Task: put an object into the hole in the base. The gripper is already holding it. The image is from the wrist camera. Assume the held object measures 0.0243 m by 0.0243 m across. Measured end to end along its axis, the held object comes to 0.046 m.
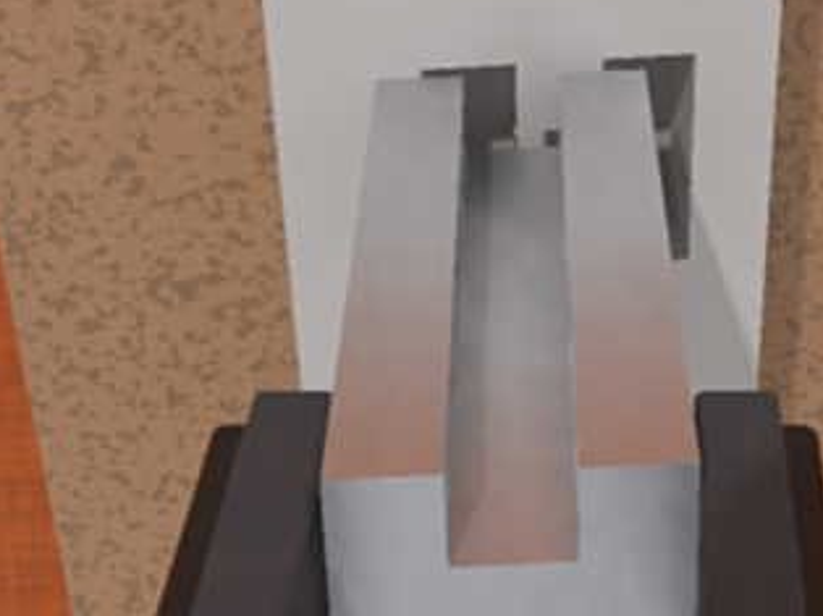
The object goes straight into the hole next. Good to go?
Not yet. Swing the object's back end 2.1° right and 6.1° away from the camera, pivoting on its leading end. Move the object 4 mm right. Then guide it straight in.
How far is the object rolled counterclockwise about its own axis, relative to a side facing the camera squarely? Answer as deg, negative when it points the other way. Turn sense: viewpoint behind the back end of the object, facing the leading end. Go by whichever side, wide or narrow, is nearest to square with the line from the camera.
+1.1
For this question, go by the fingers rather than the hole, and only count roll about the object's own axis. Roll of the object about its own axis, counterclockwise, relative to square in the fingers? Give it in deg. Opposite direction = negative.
0.0
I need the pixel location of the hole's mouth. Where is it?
(560, 168)
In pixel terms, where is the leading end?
(514, 187)
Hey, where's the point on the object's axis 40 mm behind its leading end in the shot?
(515, 545)
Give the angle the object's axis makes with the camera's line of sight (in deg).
36.6°
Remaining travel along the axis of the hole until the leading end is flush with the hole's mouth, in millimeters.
2 mm
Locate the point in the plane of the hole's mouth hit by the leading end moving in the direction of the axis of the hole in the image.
(513, 173)
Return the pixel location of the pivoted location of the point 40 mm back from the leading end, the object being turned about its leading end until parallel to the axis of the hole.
(540, 586)
